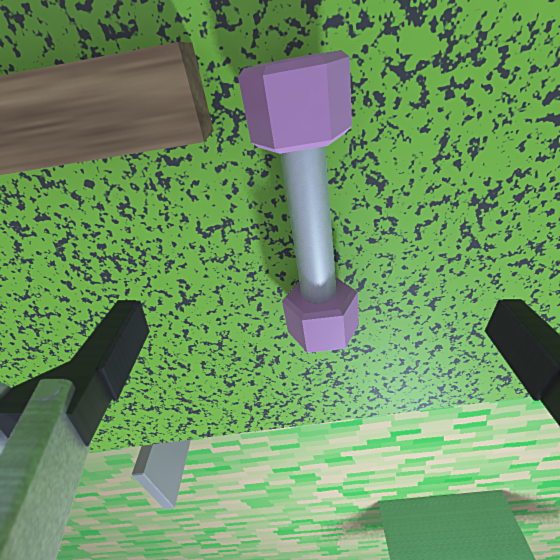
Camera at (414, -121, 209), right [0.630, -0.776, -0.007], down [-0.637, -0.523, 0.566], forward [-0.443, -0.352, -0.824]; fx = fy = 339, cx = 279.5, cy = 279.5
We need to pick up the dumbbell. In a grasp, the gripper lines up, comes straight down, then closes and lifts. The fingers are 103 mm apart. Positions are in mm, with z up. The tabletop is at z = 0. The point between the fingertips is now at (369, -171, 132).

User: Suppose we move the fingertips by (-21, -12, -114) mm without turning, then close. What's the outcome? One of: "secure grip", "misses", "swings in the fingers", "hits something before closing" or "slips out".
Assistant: secure grip

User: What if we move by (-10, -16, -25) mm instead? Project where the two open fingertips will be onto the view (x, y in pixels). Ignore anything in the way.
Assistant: (193, 309) and (458, 308)

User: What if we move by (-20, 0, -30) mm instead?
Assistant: (149, 296) and (407, 295)

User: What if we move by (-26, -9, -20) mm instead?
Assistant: (152, 332) and (416, 332)

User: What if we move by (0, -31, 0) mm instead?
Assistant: (231, 361) and (543, 361)

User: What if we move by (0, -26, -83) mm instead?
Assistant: (242, 237) and (438, 236)

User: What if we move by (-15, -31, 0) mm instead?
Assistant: (208, 383) and (502, 383)

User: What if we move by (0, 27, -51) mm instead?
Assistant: (125, 199) and (386, 197)

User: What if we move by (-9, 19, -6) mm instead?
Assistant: (82, 291) and (419, 290)
